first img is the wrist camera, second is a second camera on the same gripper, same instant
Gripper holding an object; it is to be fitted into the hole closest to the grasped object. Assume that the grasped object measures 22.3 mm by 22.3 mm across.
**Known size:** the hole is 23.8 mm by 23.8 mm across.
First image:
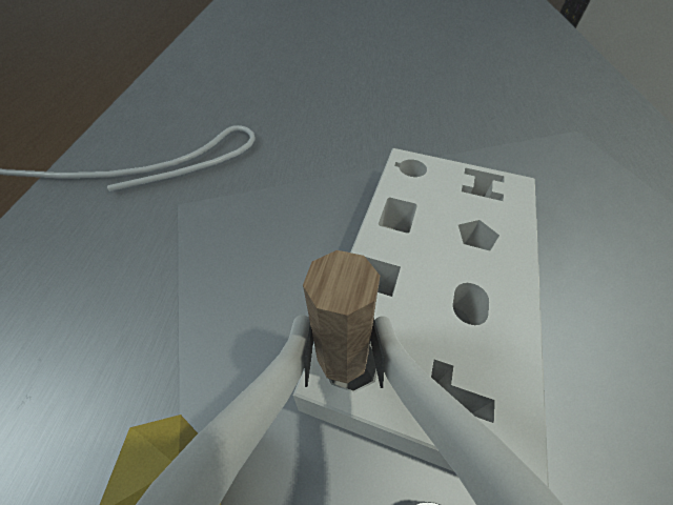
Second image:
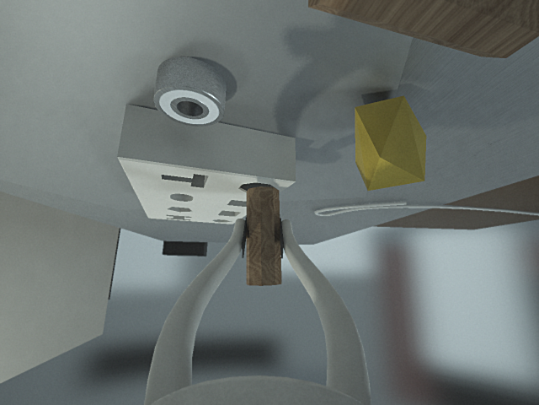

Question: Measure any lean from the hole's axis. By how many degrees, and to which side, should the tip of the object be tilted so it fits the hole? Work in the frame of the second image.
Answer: 2° to the right
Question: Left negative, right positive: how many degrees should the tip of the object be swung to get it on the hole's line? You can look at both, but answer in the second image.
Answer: 2°
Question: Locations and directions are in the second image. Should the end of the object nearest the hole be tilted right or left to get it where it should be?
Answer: right
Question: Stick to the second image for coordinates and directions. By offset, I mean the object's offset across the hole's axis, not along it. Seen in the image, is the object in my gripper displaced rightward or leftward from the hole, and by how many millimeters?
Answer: Rightward, 3.9 mm
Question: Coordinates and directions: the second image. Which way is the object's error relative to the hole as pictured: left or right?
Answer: Right
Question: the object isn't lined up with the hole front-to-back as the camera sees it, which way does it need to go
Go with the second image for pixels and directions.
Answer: forward, toward the camera
